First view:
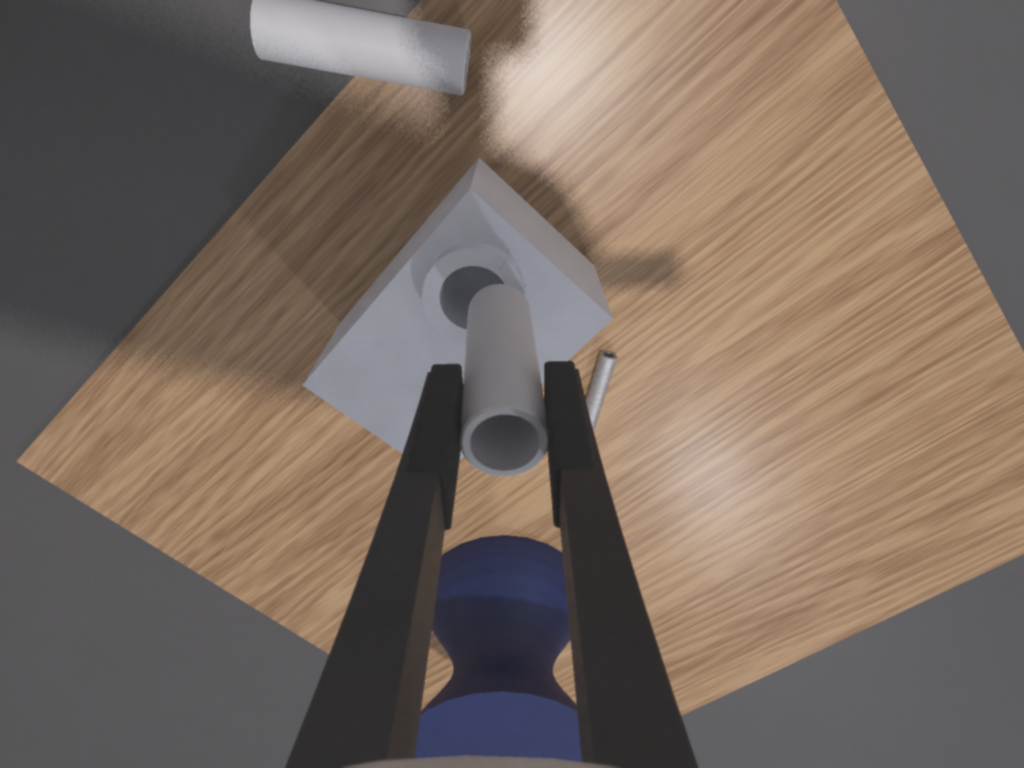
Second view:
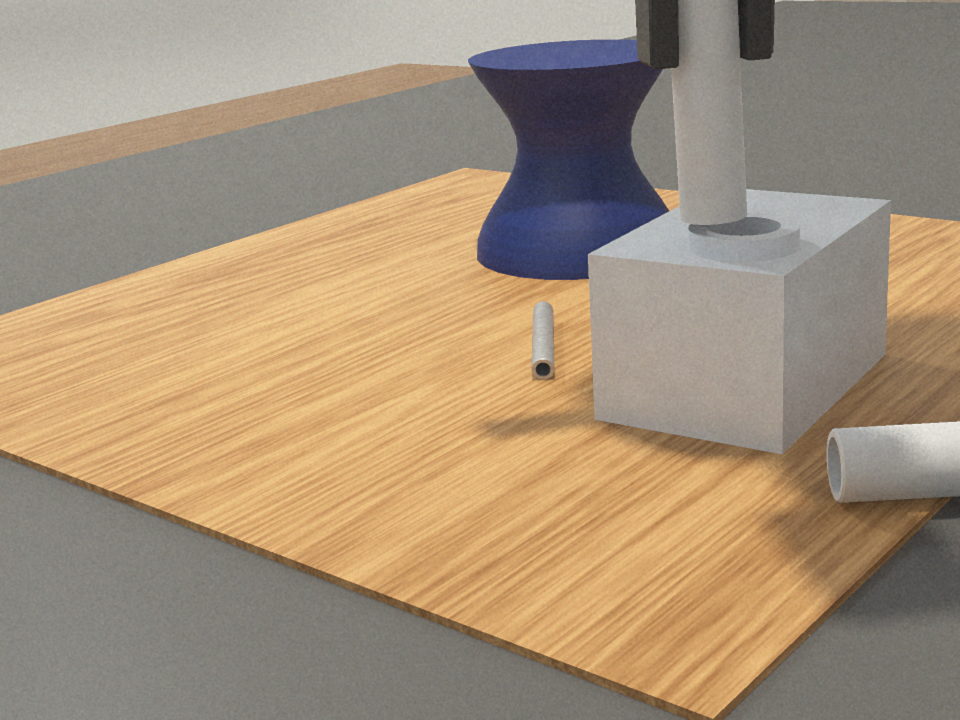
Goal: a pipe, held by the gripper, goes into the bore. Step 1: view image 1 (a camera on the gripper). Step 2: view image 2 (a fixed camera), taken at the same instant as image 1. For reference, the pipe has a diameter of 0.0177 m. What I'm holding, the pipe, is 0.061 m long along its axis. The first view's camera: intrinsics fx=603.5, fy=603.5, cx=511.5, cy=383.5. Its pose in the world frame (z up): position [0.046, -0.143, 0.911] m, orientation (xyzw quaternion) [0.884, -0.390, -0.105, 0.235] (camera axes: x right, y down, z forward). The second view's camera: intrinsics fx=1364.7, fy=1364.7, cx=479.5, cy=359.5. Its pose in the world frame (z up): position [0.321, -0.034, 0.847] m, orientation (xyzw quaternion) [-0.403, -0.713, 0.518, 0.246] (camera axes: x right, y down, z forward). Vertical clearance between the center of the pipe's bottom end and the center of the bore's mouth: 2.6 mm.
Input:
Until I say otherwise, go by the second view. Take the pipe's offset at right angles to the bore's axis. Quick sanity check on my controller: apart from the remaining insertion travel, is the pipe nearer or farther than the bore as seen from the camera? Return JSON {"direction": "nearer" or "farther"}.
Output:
{"direction": "farther"}
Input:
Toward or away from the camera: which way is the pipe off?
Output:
Away from the camera
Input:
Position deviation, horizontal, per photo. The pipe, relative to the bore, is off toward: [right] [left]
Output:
Left
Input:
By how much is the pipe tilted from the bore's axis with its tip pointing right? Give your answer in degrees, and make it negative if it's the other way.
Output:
3
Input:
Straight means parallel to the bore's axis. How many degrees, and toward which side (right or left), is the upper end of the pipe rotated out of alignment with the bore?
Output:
3° to the left
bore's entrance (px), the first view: (474, 299)
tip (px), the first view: (499, 313)
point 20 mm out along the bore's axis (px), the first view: (469, 328)
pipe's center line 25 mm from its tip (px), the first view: (501, 356)
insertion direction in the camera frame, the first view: [0.00, -0.50, 0.87]
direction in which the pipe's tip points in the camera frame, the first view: [-0.04, -0.52, 0.85]
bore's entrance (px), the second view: (743, 226)
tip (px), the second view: (713, 216)
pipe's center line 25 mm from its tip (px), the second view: (708, 123)
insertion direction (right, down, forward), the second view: [0.07, 0.94, 0.34]
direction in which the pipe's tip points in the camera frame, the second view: [0.11, 0.94, 0.32]
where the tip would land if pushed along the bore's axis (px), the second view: (713, 225)
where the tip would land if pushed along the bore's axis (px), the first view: (499, 310)
